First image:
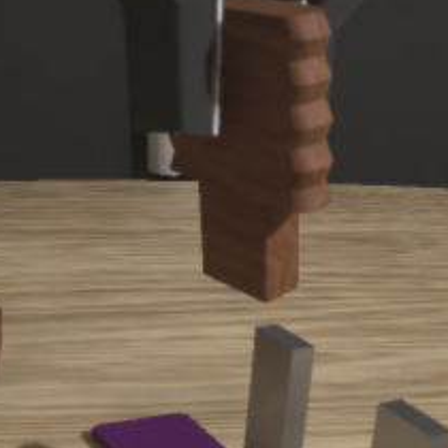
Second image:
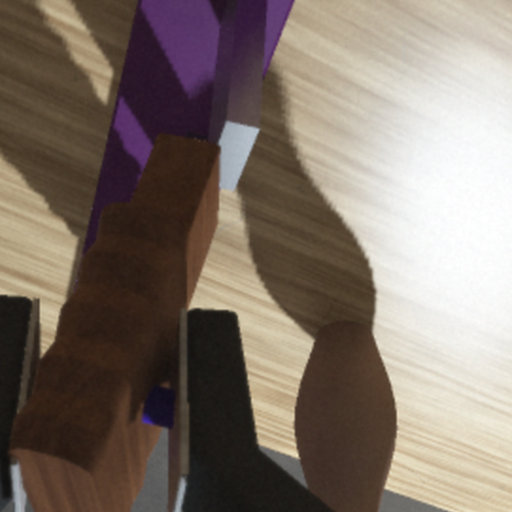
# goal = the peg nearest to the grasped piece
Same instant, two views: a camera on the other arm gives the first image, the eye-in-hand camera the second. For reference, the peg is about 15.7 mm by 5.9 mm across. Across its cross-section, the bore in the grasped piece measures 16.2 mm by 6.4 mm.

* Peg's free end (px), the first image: (284, 336)
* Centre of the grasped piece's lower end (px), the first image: (249, 281)
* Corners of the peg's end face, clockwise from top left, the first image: (255, 326), (277, 323), (315, 346), (292, 349)
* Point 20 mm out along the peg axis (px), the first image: (292, 249)
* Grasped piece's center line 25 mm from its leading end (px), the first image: (246, 173)
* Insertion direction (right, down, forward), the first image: [-0.01, 0.94, 0.35]
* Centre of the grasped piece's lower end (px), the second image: (189, 180)
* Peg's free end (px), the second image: (230, 157)
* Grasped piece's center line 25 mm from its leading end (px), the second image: (144, 300)
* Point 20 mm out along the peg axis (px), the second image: (223, 242)
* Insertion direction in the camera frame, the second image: [0.12, -0.85, 0.51]
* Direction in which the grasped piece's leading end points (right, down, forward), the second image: [0.31, -0.85, 0.42]
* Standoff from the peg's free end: 12.1 mm
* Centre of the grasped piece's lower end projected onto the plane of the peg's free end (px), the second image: (195, 129)
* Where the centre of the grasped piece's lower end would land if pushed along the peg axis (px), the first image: (245, 333)

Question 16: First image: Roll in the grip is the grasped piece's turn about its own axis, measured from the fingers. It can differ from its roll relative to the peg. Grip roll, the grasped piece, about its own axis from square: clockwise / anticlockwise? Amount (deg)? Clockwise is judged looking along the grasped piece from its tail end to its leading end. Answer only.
7° anticlockwise

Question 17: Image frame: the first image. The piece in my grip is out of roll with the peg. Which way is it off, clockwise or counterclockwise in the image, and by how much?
Counterclockwise, by 14°.

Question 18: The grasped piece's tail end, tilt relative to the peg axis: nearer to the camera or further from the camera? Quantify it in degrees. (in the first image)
11° nearer

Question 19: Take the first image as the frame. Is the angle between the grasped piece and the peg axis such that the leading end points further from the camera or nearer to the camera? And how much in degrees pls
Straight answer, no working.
11° further

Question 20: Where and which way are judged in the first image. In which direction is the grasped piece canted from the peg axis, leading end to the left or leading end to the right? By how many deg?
5° right

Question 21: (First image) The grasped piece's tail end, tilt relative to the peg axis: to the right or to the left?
Left
